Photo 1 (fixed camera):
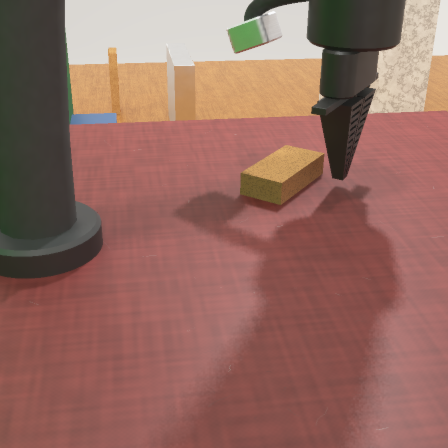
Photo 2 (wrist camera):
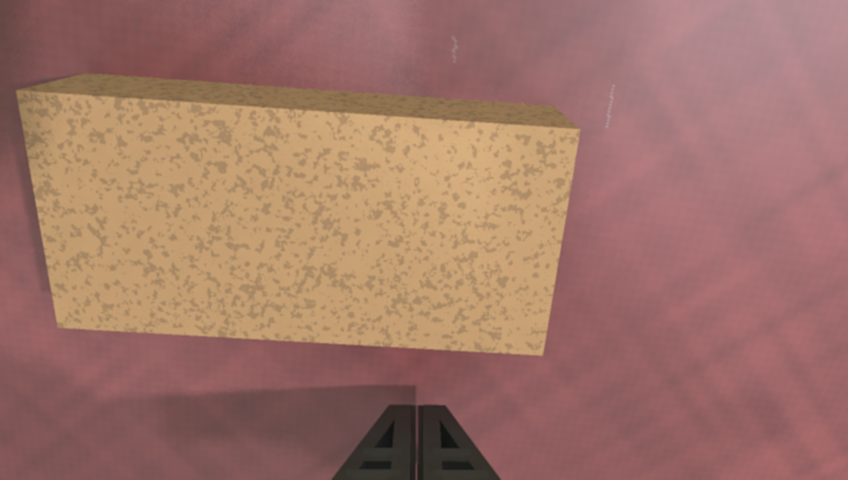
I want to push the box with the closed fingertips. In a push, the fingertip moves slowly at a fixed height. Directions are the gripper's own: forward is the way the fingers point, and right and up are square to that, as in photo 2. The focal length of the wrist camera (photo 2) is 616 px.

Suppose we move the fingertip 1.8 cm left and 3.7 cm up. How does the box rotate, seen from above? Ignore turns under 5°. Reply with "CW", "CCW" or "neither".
neither

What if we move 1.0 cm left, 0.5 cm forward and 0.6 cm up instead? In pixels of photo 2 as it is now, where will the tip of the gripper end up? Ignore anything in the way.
(369, 383)

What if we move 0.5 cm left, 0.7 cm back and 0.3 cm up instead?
(390, 438)
